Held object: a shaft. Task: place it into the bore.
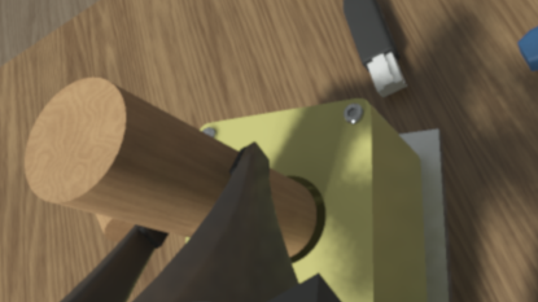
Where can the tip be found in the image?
x=280, y=219
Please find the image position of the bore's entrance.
x=285, y=219
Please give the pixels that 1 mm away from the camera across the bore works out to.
2.8
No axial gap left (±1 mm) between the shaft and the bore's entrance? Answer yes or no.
Yes
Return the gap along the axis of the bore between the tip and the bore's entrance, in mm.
0.2 mm
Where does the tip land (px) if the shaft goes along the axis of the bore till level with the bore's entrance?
x=280, y=219
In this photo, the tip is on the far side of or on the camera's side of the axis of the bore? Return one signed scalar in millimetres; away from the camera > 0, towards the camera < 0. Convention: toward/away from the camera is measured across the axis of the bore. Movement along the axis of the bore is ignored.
1.4
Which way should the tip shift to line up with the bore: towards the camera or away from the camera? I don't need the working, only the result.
Towards
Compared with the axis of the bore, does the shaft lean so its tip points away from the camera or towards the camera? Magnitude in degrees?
0°
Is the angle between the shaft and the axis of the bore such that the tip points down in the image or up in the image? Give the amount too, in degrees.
0°
